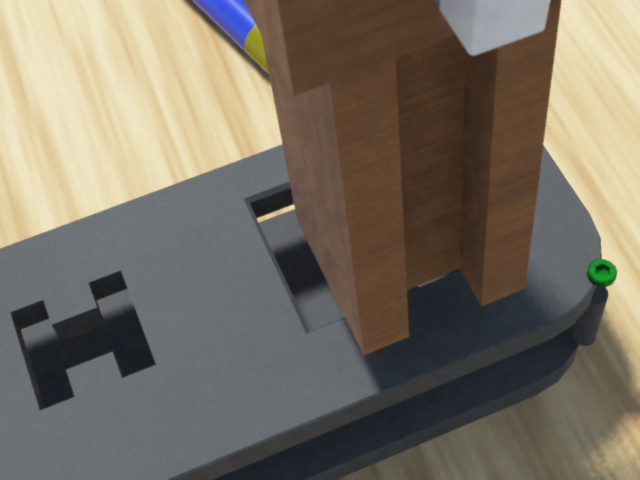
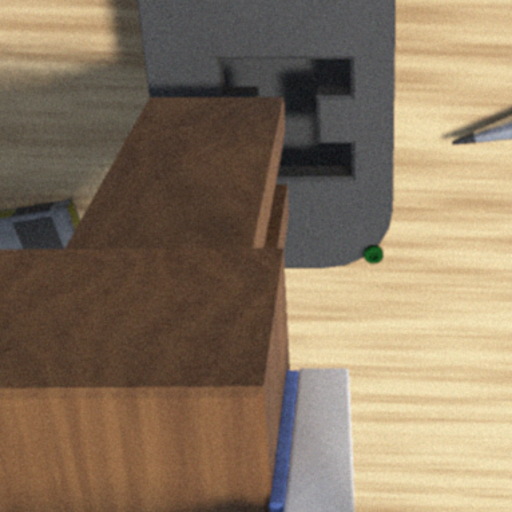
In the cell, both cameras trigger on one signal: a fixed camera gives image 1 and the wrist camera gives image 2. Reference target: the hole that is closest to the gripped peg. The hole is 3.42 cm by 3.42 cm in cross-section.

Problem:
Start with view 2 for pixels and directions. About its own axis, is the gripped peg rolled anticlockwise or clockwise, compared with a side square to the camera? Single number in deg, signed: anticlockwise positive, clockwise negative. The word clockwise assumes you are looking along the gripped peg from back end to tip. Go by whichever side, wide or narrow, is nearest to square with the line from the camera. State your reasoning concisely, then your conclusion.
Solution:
Across its tip, its midline runs from (156, 158) to (286, 157)
Square to the camera, that would run from (158, 138) to (283, 177)
So it's rolled about 20° anticlockwise
Answer: 20
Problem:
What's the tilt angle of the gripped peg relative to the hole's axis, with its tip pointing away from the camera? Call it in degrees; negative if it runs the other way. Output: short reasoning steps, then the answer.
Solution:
If it were straight, the gripped peg would be seen about 28° from end-on
It's seen about 26° from end-on
Its back end leans 28 - 26 = 2° nearer to the camera, so its tip points further from the camera
Answer: 2
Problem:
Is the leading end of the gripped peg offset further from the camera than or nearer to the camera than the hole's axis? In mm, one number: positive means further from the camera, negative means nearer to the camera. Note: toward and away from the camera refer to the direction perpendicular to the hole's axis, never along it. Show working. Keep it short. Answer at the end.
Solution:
View 2: tip at (221, 158), hole at (287, 121)
View 1: tip at (407, 253), hole at (353, 232)
Let g be the gap along the axis, d the offset away from view 2's camera, and s the offset to the right in view 2
s ≈ -14.0 mm
In view 2 it looks 12.5 mm out along the axis: 0.41 g + 0.91 d + 0.06 s = 12.5
In view 1 it looks -4.7 mm out along the axis: 0.54 g + 0.05 d + 0.84 s = -4.7
Solving: g = 12.2 mm, d = 9.2 mm
Answer: 9.2
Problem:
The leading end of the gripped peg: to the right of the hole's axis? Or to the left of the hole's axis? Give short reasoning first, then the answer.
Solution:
Tip at (221, 158), hole at (287, 121)
Gap along the axis ≈ 12.0 mm
Pushed straight in, it lands at (227, 138)
Its miss has a component of 53.0 px to the left
Scale that way ≈ 3.78 px/mm
Offset = 53.0 / 3.78 = 14.0 mm
Answer: Left
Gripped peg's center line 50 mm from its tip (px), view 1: (400, 85)
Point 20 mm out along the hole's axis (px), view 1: (349, 177)
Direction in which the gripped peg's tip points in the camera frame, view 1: [0.09, 0.54, 0.84]
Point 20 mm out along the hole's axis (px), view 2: (280, 154)
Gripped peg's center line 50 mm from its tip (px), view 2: (189, 259)
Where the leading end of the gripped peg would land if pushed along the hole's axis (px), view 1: (407, 284)
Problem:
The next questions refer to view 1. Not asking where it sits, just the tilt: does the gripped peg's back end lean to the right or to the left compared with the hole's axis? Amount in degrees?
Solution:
Left, 1 deg
